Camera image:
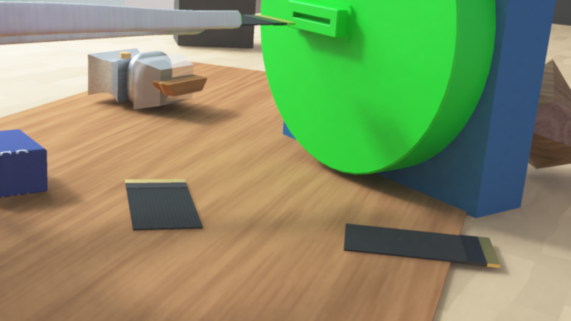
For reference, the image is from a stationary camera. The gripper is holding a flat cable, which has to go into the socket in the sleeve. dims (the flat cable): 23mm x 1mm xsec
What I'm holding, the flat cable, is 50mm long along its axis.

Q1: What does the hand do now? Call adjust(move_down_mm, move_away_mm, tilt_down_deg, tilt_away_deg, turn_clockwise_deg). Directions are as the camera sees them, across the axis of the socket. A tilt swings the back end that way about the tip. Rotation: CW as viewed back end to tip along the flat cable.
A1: adjust(-0.4, -0.4, 0, 0, 0)
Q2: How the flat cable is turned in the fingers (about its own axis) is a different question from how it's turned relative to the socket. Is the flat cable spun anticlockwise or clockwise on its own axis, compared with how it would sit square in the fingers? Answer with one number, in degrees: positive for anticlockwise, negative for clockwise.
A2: -13
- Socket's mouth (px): (310, 18)
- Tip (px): (277, 19)
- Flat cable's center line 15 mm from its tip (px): (246, 20)
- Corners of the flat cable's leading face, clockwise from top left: (261, 14), (295, 22), (295, 25), (261, 17)
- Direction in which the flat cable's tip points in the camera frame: [0.80, -0.12, 0.59]
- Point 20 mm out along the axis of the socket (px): (270, 18)
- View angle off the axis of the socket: 52°
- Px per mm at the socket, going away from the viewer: 1.5
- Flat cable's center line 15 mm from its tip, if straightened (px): (246, 20)
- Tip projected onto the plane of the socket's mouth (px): (310, 19)
